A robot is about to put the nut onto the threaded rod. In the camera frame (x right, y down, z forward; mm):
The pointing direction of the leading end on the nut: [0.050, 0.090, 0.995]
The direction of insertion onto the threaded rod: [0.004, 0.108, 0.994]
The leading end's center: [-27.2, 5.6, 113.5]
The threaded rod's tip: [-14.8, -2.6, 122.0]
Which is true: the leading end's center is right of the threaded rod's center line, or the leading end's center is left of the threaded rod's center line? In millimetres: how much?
Left, 12 mm
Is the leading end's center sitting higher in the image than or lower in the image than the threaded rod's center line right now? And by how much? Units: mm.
Lower, 9 mm
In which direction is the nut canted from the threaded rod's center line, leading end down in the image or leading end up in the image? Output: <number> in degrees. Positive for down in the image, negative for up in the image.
-1.0
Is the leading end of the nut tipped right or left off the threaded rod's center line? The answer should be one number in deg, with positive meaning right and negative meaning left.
+2.6
